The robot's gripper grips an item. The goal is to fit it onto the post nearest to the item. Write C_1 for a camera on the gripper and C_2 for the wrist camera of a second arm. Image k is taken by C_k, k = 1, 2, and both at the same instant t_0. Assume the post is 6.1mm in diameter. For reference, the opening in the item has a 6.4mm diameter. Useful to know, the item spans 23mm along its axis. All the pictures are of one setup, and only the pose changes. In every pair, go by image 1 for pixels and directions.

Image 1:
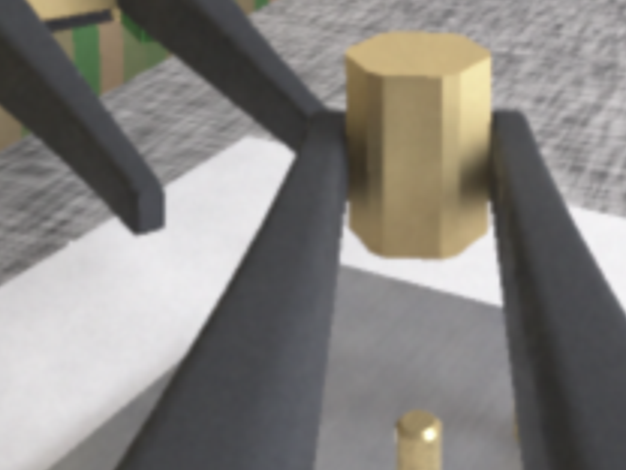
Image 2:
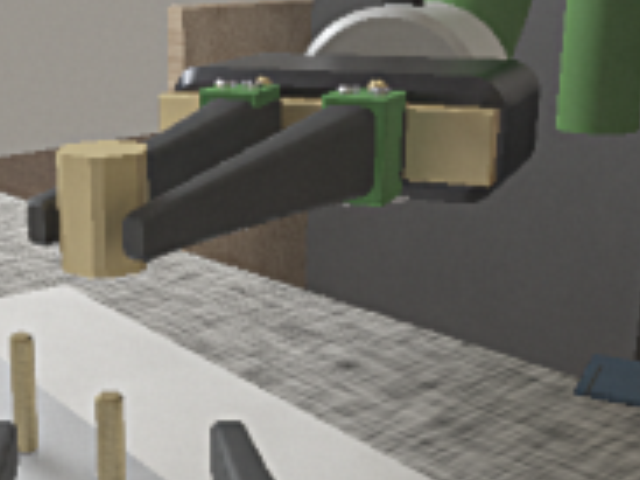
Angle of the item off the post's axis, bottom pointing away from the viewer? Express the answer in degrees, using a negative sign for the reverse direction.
0
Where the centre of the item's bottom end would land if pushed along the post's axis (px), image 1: (418, 421)

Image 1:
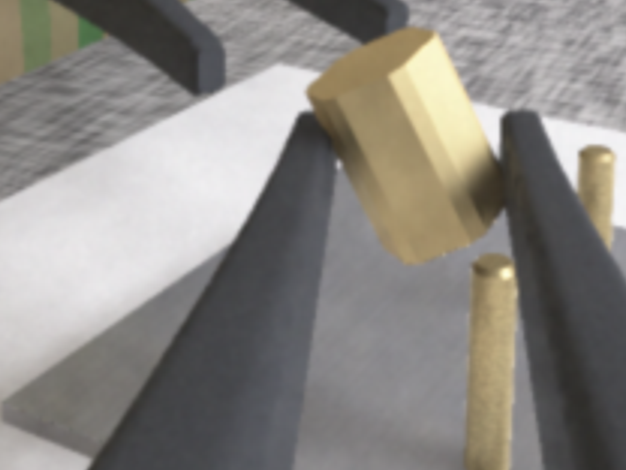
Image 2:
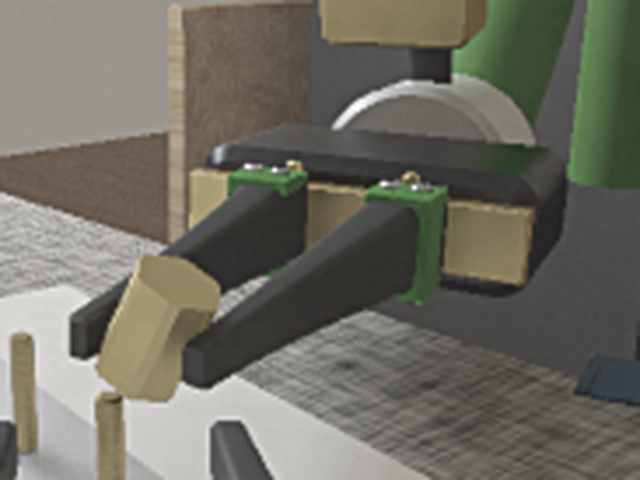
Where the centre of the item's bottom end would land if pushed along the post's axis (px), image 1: (448, 261)
